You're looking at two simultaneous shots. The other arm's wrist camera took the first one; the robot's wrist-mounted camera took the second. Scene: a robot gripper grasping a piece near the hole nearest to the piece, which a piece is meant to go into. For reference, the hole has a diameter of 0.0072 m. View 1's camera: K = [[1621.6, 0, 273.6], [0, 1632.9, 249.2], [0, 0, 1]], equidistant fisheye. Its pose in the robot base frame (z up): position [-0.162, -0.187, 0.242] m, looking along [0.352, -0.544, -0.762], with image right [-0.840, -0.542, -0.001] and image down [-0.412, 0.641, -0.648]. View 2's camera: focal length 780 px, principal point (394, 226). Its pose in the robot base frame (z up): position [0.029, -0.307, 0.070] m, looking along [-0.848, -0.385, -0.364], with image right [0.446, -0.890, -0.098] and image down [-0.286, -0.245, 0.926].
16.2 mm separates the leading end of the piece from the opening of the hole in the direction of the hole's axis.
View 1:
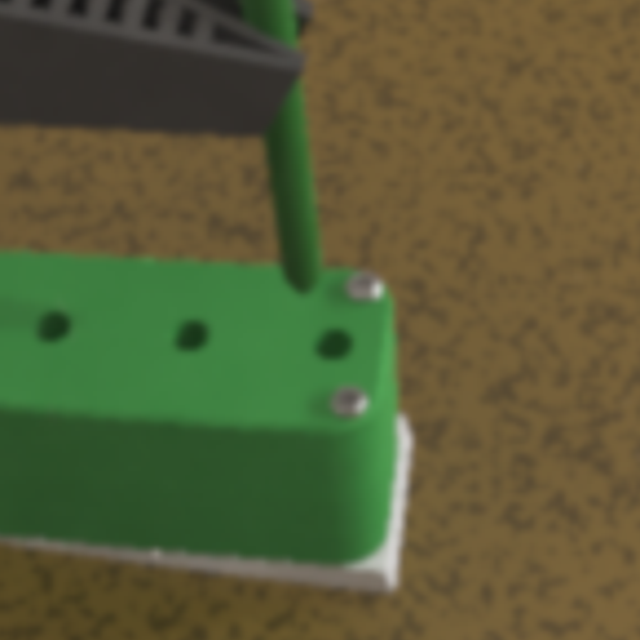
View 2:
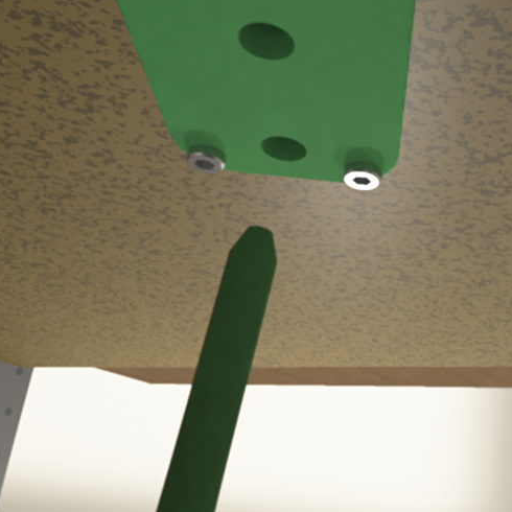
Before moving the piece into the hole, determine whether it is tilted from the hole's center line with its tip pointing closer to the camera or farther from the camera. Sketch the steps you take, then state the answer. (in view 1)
If it were straight, the piece would be seen about 40° from end-on
It's seen about 36° from end-on
Its rear end leans 40 - 36 = 4° closer to the camera, so its tip points farther from the camera
=> Farther

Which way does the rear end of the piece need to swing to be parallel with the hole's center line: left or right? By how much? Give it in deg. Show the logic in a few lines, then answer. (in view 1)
Tip at (304, 285)
50 mm back along its center line: (277, 79)
If it were straight, that would be at (279, 63)
The difference has a component of 4.0 px left
At about 6.95 px/mm, that's 4.0 / 6.95 = 0.6 mm
Its rear end leans asin(0.6 / 50) = 1° that way, so its tip points right
=> 1° right

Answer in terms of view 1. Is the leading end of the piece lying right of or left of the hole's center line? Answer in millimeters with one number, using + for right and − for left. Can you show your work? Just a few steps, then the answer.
Tip at (304, 285), hole at (333, 344)
Gap along the axis ≈ 16.2 mm
Pushed straight in, it lands at (311, 345)
Its miss has a component of 21.9 px left
Scale that way ≈ 5.72 px/mm
Offset = 21.9 / 5.72 = 3.8 mm
=> -3.8
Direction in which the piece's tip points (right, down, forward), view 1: [0.09, 0.60, 0.79]
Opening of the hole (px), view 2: (283, 149)
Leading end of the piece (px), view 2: (260, 231)
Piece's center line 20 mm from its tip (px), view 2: (223, 367)
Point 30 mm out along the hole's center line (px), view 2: (249, 333)
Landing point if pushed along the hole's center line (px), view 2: (278, 135)
